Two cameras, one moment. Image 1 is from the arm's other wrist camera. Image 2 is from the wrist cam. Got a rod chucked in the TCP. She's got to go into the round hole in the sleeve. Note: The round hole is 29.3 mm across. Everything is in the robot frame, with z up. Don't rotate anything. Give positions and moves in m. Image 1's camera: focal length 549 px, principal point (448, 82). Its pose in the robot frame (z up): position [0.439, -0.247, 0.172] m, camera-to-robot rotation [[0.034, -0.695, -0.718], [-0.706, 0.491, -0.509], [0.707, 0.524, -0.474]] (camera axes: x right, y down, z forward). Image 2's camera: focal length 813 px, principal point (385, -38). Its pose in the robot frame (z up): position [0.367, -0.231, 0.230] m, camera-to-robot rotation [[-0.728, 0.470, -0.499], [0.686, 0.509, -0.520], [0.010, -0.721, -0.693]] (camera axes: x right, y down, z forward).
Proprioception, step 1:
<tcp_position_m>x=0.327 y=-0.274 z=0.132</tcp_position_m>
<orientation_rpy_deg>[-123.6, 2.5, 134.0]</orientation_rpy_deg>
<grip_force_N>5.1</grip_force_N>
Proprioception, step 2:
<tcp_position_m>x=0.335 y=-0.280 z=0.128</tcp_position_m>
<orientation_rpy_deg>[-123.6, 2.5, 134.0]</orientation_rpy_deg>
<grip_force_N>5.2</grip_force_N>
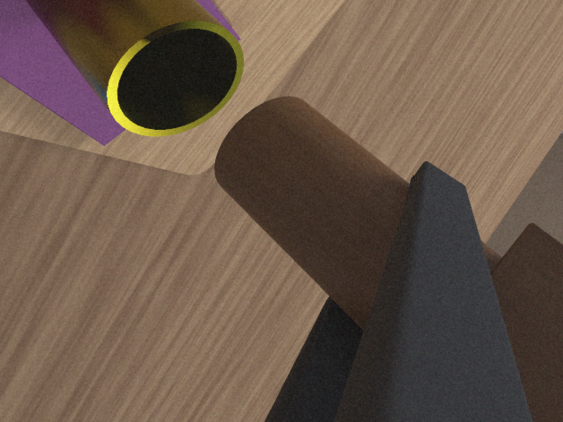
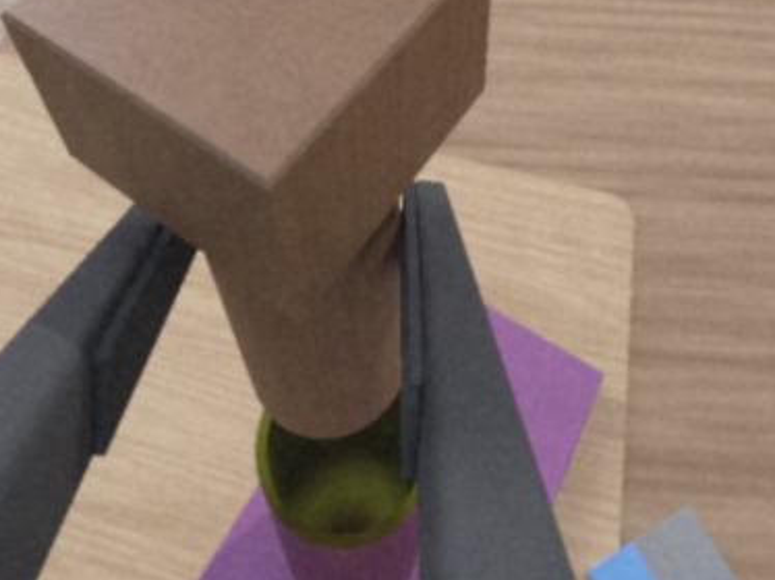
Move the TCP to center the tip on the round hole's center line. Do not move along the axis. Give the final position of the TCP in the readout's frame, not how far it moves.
x=0.337 y=-0.275 z=0.128

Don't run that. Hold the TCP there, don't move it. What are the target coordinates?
x=0.335 y=-0.280 z=0.128

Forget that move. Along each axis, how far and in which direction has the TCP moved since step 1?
x=0.008 y=-0.006 z=-0.004
